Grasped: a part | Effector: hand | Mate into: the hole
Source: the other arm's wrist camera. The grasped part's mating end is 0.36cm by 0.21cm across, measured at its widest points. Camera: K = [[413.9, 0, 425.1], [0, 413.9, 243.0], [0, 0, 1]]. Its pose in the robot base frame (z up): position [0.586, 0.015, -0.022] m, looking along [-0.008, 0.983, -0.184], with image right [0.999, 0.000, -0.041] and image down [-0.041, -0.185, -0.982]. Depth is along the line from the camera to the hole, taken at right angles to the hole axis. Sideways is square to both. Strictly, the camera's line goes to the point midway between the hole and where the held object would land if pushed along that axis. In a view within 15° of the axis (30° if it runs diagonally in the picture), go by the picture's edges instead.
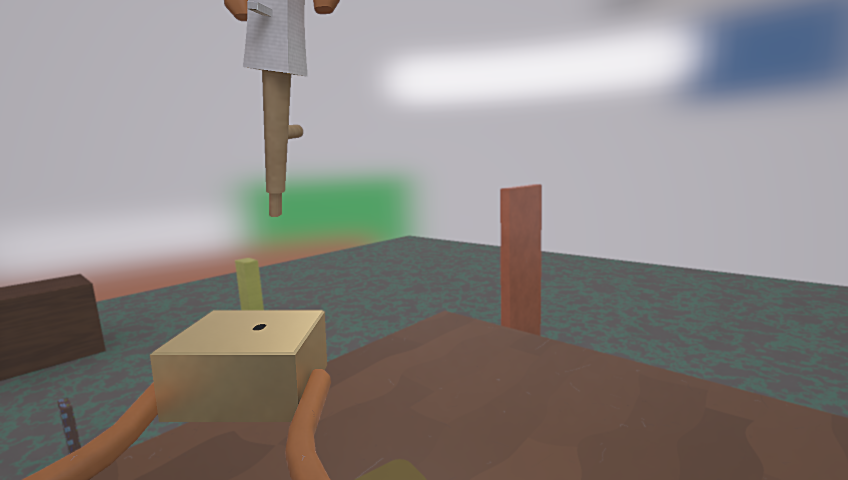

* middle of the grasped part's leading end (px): x=275, y=215
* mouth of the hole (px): x=259, y=327
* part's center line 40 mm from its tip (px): x=277, y=20
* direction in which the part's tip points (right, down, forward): [-0.13, 0.94, 0.32]
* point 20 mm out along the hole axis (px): x=253, y=246
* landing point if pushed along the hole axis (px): x=283, y=327
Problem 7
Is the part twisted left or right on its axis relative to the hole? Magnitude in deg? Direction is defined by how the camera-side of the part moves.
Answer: Unclear from this view: probably between 16° left and 12° right. A closer look or another angle would help.
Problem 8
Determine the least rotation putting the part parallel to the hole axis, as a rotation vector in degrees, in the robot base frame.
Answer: [-8, -7, 0]
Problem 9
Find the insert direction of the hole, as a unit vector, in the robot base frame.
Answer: [-0.04, 0.00, -1.00]
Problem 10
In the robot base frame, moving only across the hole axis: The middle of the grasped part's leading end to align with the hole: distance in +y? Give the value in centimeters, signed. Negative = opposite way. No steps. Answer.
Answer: 0.05
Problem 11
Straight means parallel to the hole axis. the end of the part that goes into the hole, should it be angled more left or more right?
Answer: right
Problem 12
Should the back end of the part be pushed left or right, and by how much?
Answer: Left, 4°
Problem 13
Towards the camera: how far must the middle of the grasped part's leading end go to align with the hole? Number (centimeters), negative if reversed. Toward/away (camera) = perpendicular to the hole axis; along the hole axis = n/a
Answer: -0.26
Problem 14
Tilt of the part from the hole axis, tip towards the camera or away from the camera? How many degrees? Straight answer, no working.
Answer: away, 10°
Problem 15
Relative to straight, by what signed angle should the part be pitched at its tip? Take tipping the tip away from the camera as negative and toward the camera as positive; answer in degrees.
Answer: +10°
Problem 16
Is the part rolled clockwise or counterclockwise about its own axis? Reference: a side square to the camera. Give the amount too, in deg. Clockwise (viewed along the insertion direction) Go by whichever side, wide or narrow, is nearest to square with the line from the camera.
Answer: Can't tell exactly from this view: somewhere between 32° clockwise and 4° clockwise. I'd look again from closer, or from another side.
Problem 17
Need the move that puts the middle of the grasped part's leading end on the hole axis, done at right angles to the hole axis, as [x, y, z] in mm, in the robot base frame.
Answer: [-5.9, 0.5, 0.2]
